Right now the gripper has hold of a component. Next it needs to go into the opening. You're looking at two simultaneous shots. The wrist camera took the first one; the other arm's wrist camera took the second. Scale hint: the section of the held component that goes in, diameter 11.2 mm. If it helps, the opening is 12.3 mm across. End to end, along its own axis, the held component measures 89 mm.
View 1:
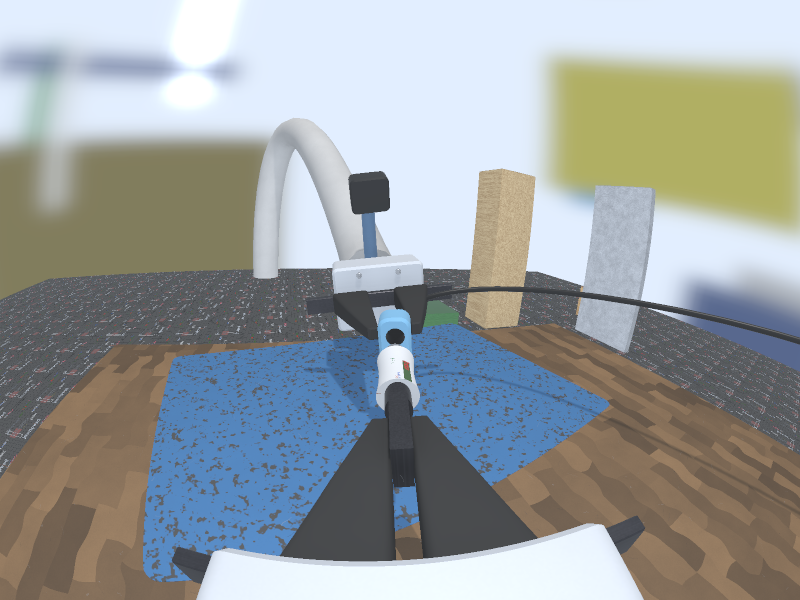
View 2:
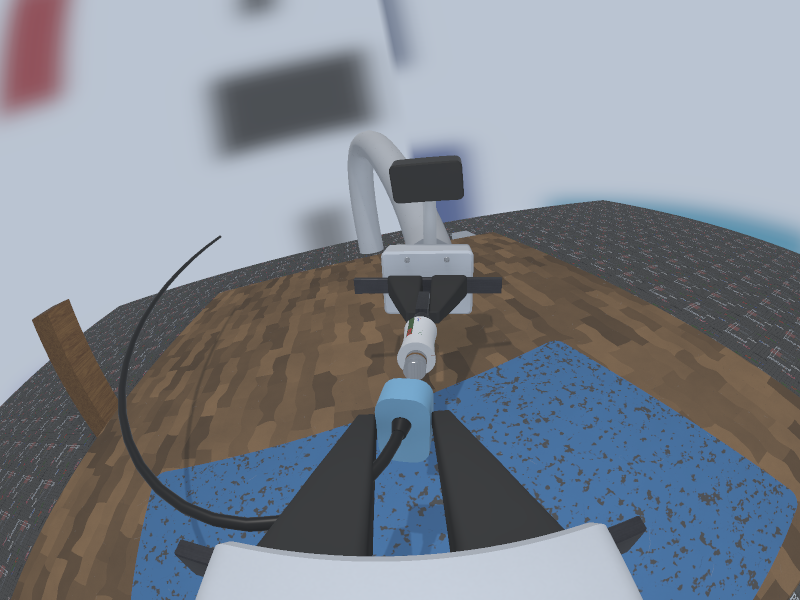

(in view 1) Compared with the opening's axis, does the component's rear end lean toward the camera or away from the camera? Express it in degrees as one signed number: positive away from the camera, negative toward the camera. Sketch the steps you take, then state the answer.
If it were straight, the component would be seen about 29° from end-on
It's seen about 28° from end-on
Its rear end leans 29 - 28 = 1° toward the camera, so its tip points away from the camera
=> -1
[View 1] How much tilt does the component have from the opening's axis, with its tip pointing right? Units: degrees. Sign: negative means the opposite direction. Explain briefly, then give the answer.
Tip at (394, 351)
50 mm back along its center line: (398, 403)
If it were straight, that would be at (392, 406)
The difference has a component of 5.9 px right
At about 2.27 px/mm, that's 5.9 / 2.27 = 2.6 mm
Its rear end leans asin(2.6 / 50) = 3° that way, so its tip points left
=> -3
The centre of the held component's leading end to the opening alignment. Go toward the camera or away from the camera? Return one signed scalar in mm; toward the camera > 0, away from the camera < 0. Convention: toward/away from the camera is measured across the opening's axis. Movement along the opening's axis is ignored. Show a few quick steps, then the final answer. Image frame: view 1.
View 1: tip at (394, 351), opening at (395, 337)
View 2: tip at (414, 371), opening at (408, 400)
Let g be the gap along the axis, d the offset away from view 1's camera, and s the offset to the right in view 1
s ≈ 0.2 mm
In view 1 it looks 8.6 mm out along the axis: 0.45 g + 0.9 d = 8.6
In view 2 it looks 14.3 mm out along the axis: 0.62 g - 0.74 d - 0.26 s = 14.3
Solving: g = 21.6 mm, d = -1.3 mm
=> -1.3
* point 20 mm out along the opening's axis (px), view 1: (394, 352)
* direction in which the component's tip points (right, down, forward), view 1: [-0.04, -0.31, 0.95]
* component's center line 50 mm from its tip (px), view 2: (421, 327)
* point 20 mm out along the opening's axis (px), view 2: (414, 375)
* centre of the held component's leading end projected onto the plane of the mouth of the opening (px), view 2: (407, 398)
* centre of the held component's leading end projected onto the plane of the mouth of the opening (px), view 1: (395, 335)
